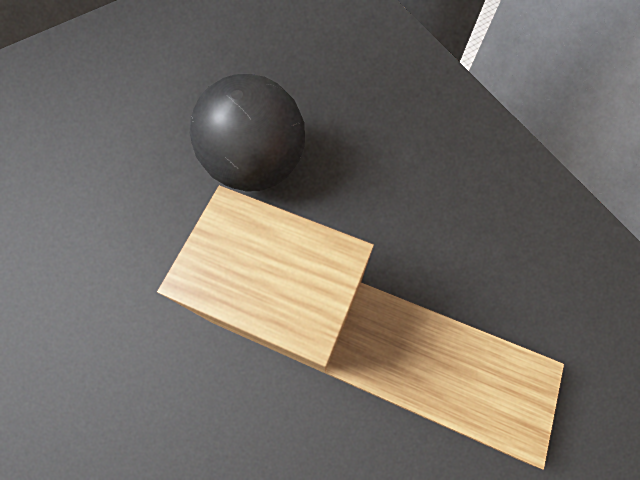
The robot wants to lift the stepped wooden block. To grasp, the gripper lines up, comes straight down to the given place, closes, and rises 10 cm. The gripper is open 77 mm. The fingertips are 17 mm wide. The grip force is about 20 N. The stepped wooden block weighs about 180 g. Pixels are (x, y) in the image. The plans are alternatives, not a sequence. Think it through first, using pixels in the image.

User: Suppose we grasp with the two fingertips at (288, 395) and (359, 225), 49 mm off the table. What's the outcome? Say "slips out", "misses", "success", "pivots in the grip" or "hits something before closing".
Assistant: Way in: clear.
The fingers overlap it by 23 mm from their tips.
Width at the pads: 47 mm
Once gripped, the pads press on it head-on.
Weight: about 180 g
Center of mass: (321, 311), 3 mm horizontally from the middle of where it's gripped
The pads can hold that.
Answer: success

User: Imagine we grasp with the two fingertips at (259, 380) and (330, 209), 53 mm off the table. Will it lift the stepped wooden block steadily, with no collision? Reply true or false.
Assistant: Way in: clear.
The fingers overlap it by 19 mm from their tips.
Width at the pads: 47 mm
Once gripped, the pads press on it head-on.
Weight: about 180 g
Center of mass: (321, 311), 11 mm horizontally from the middle of where it's gripped
The pads can hold that.
Answer: true

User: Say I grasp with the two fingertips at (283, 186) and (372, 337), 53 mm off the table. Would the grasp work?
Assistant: Way in: clear.
The fingers overlap it by 19 mm from their tips.
They meet a corner or a slope.
That's too steep for friction to hold.
Answer: No.

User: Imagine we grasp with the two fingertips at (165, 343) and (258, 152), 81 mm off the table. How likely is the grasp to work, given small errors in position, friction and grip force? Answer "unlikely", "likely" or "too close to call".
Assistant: Way in: clear.
Between the pads: nothing. They close 9 mm short of it.
Answer: unlikely

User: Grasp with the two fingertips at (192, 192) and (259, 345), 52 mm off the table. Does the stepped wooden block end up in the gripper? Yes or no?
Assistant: Way in: a finger hits the stepped wooden block at (257, 336).
Answer: No
